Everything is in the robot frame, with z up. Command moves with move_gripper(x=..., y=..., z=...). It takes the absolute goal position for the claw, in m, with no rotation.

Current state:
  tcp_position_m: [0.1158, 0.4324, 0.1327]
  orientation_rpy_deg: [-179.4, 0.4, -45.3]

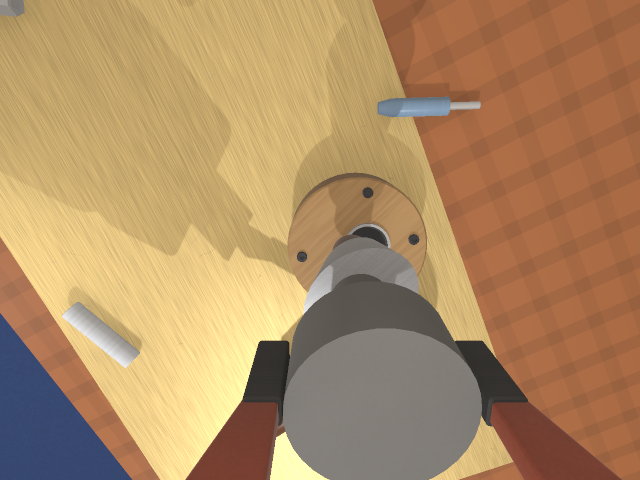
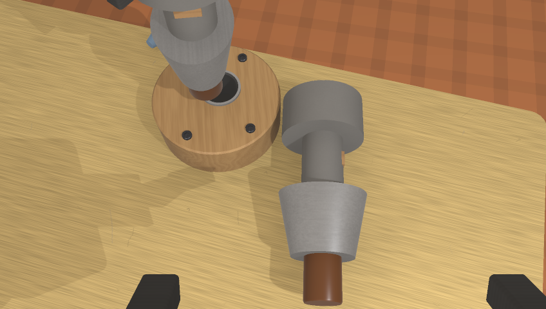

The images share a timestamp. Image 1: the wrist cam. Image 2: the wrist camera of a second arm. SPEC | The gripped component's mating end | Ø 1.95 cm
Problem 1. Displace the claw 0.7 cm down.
move_gripper(x=0.1158, y=0.4324, z=0.1257)

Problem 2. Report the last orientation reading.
[-179.4, 0.4, -45.3]
